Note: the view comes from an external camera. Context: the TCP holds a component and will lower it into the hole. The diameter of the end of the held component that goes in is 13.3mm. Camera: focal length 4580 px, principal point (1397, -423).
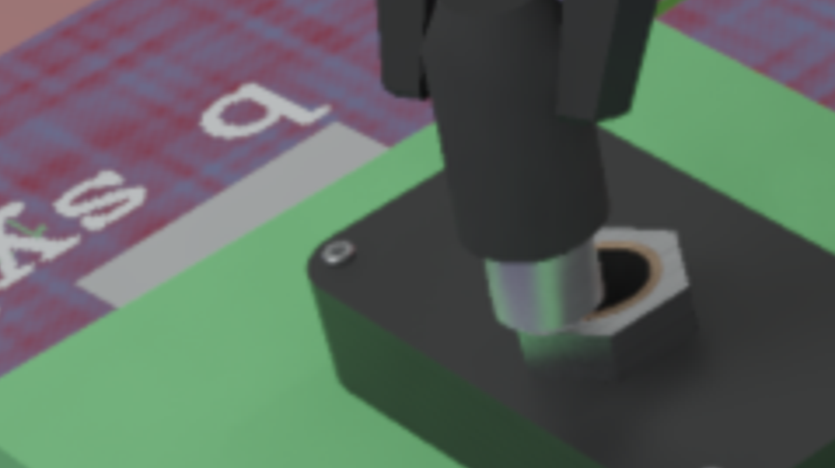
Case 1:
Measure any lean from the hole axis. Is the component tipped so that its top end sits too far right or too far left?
right

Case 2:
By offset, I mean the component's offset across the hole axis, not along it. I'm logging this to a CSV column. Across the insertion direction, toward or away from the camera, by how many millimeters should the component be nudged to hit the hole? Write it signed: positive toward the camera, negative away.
-8.2

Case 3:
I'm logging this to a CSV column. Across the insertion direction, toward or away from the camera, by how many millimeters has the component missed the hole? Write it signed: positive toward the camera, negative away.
8.2

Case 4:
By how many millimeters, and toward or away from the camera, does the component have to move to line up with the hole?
8.2 mm away from the camera.

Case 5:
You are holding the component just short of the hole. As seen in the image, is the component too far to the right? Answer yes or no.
No

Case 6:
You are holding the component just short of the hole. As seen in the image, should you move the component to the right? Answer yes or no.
Yes
